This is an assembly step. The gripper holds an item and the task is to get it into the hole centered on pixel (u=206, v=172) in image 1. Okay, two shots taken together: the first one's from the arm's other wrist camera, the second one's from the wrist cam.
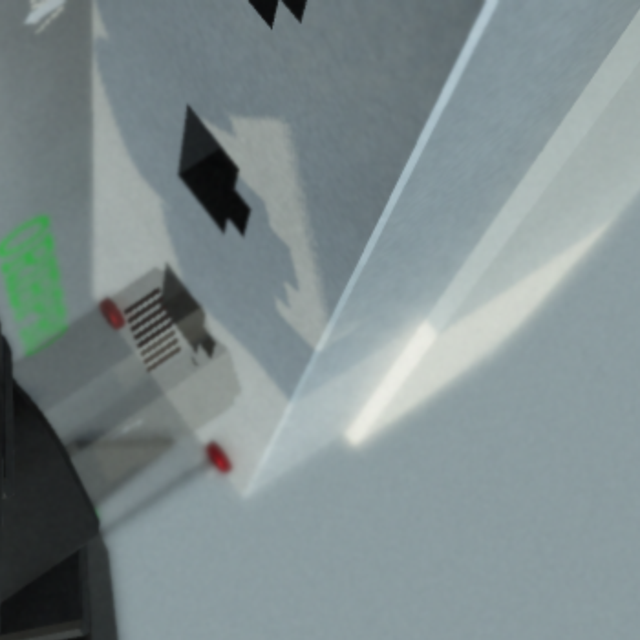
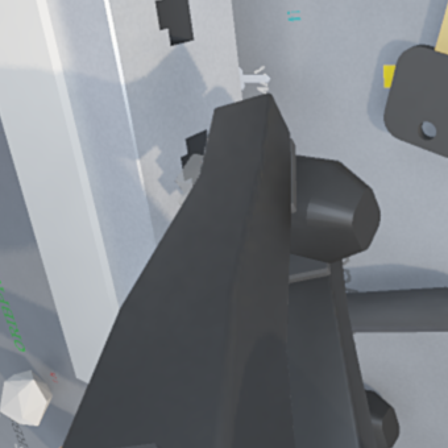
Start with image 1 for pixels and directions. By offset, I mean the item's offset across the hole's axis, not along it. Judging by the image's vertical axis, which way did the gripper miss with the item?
Down
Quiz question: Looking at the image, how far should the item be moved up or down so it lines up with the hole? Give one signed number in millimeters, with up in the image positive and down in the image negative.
+10.8 mm
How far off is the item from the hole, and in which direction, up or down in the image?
10.8 mm down
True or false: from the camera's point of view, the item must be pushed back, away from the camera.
True
